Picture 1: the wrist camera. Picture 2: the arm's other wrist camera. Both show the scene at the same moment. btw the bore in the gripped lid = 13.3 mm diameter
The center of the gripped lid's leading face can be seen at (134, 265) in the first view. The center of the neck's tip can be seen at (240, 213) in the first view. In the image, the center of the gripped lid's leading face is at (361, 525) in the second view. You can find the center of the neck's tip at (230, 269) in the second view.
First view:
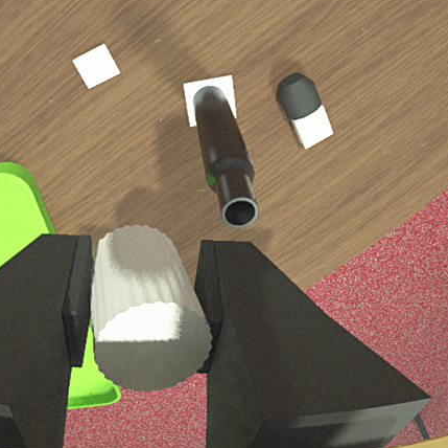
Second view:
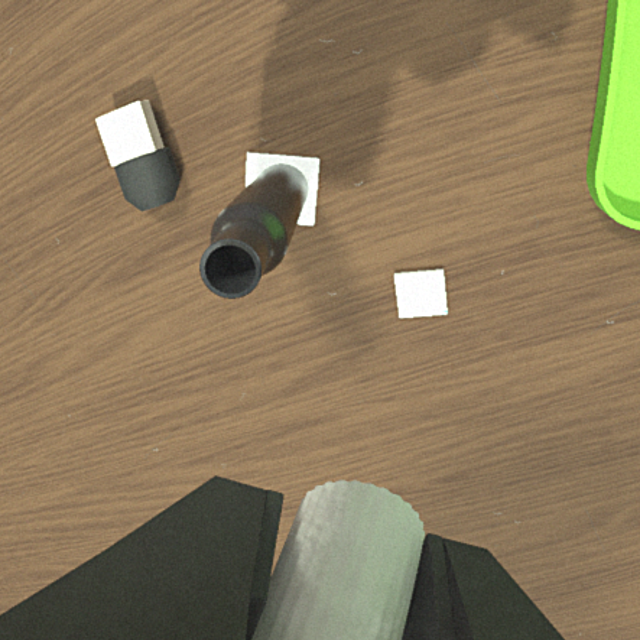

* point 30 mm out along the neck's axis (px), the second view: (192, 330)
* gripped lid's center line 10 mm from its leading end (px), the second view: (344, 579)
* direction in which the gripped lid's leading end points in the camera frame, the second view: [0.30, -0.66, 0.69]
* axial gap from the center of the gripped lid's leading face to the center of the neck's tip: 43 mm
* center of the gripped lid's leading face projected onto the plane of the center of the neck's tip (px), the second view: (360, 387)
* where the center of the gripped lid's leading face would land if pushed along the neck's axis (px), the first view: (141, 164)
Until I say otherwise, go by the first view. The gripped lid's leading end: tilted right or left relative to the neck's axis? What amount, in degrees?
12° left
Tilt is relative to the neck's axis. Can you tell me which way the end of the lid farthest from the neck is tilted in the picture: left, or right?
Right
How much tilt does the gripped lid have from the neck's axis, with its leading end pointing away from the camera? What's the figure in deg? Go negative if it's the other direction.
12
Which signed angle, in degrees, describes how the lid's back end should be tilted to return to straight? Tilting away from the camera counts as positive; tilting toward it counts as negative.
+12°
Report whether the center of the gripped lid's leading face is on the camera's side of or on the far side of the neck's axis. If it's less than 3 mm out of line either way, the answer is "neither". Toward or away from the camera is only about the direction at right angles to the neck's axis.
camera's side
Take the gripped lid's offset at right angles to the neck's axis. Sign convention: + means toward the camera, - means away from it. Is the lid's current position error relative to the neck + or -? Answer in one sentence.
The error is +.
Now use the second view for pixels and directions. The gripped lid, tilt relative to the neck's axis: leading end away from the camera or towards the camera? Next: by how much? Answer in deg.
13° towards
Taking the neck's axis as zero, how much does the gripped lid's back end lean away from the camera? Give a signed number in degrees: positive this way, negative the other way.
13
